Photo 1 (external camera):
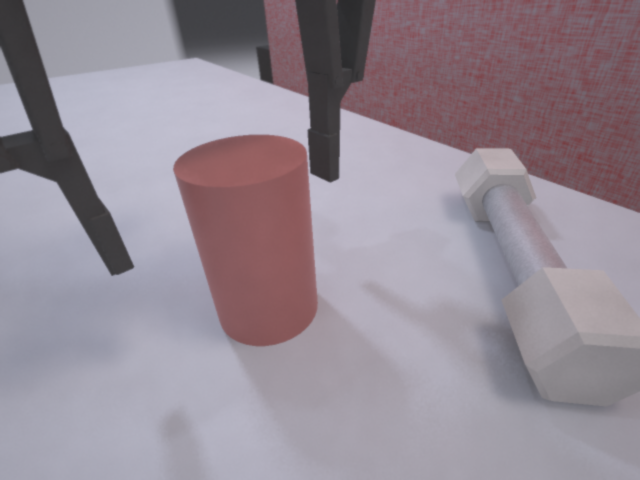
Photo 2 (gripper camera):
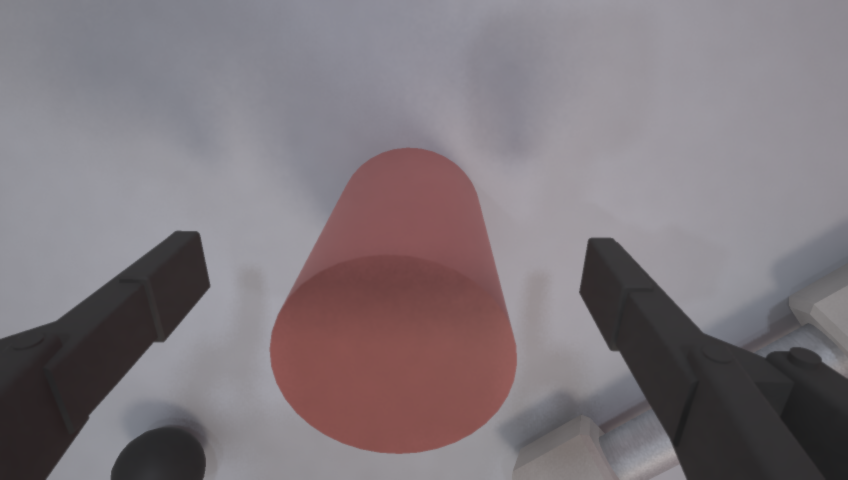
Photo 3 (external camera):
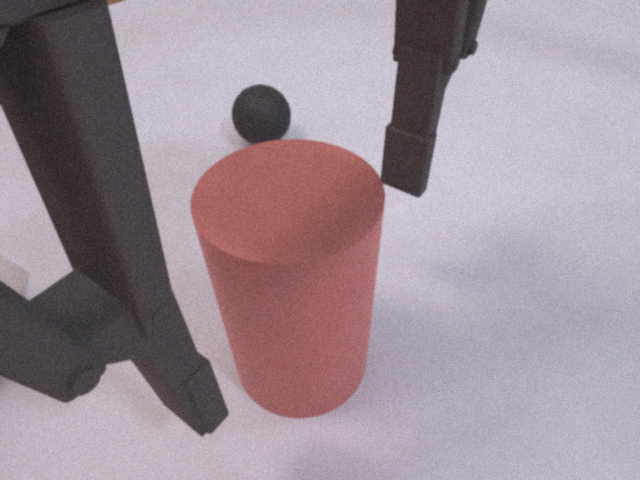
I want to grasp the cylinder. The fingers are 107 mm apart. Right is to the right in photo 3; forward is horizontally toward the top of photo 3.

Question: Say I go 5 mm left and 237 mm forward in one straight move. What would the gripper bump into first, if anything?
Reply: The cylinder
